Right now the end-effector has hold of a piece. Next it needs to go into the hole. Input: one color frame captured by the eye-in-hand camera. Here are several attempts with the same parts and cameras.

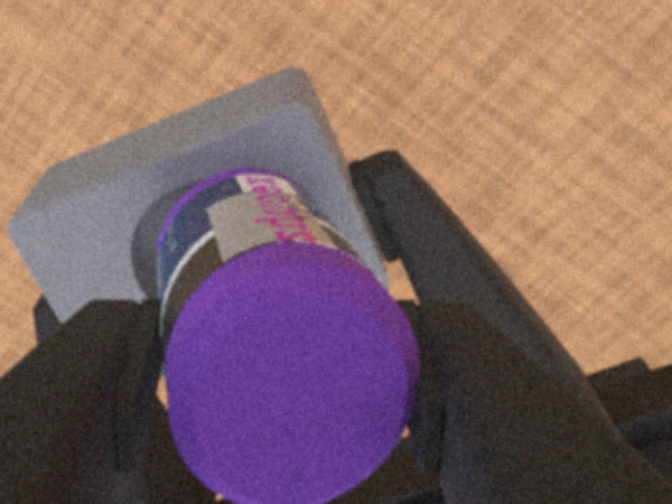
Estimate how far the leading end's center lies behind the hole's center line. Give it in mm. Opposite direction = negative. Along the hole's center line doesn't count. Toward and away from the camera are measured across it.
-5.3
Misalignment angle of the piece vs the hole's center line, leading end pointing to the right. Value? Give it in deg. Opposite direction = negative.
-10
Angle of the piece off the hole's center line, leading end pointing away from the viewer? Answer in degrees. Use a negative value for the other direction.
12
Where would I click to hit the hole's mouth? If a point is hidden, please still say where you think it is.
(216, 257)
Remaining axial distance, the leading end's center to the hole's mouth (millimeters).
5.0 mm

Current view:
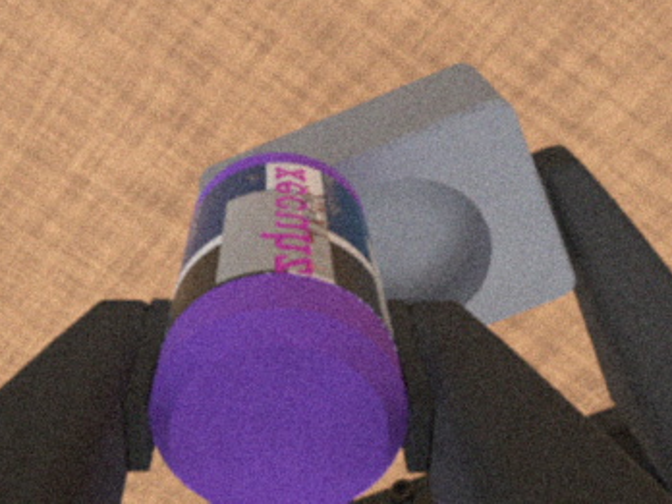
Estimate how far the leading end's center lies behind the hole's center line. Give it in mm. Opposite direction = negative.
-10.6
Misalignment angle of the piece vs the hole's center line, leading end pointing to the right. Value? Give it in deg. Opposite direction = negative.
2
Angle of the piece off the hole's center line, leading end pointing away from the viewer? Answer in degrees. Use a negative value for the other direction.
0
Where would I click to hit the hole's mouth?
(405, 257)
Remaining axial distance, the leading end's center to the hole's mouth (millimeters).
2.6 mm

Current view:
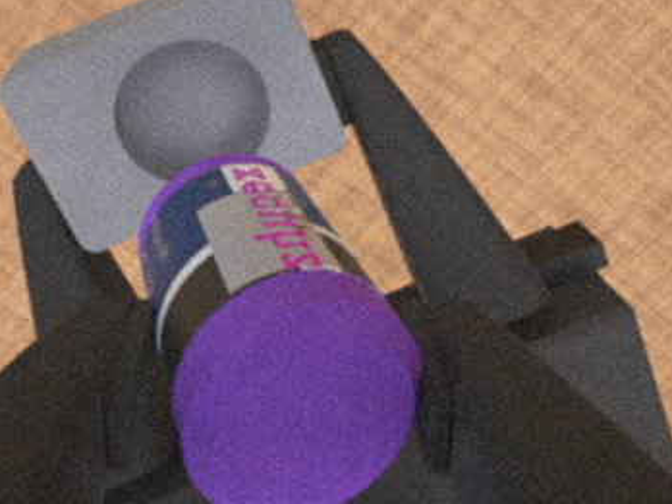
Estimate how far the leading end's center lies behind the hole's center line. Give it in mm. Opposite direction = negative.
7.2
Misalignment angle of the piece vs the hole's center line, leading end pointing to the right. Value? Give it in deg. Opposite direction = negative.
-11
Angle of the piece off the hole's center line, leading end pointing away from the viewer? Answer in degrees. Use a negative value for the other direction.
0
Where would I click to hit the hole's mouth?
(193, 114)
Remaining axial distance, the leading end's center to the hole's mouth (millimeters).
21.0 mm

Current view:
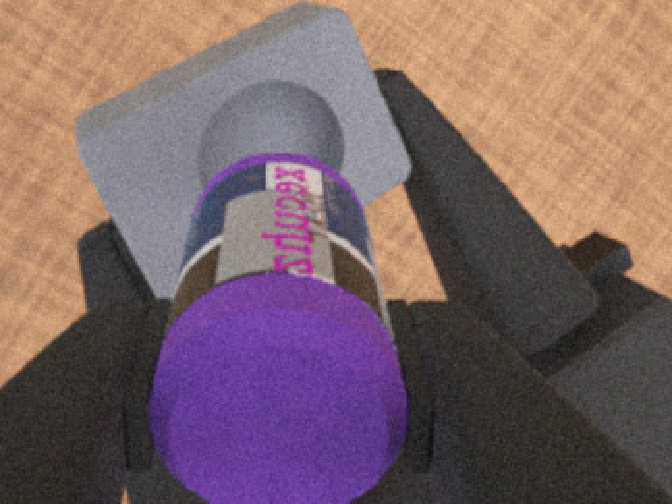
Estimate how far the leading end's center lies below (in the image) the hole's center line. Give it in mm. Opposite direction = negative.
3.5
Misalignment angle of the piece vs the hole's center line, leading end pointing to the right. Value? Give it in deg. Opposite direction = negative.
18
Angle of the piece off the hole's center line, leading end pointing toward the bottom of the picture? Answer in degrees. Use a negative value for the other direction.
-9
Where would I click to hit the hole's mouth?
(273, 156)
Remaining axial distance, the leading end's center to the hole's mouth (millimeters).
18.0 mm

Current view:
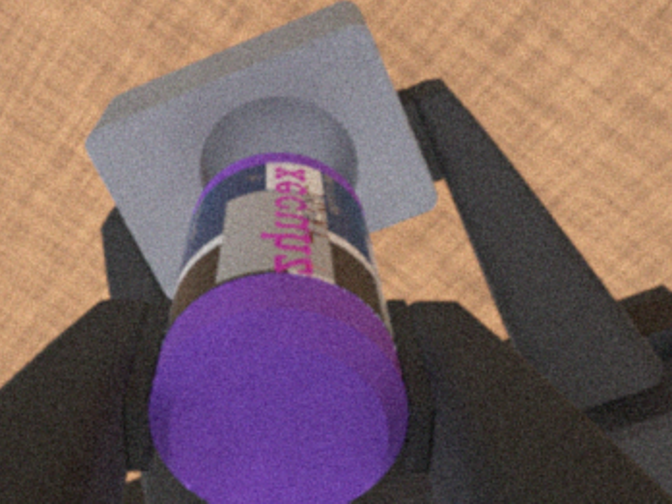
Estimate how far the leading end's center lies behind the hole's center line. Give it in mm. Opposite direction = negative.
0.0
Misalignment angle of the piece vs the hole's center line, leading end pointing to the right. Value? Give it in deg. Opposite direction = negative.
0
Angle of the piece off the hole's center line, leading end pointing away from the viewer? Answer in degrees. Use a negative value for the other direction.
0
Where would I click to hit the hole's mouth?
(278, 170)
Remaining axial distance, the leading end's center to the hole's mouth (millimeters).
15.1 mm
